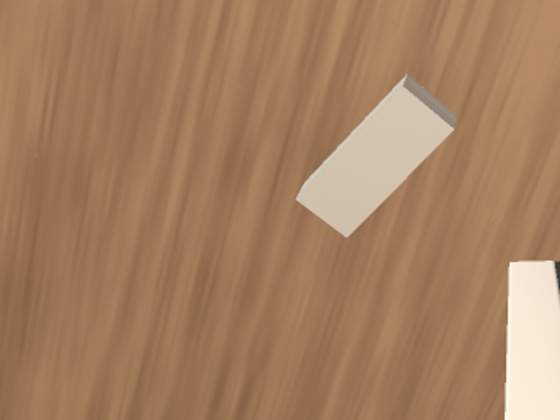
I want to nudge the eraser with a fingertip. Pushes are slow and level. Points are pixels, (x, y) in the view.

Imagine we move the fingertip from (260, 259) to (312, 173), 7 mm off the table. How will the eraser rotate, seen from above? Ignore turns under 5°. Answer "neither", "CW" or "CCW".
CW
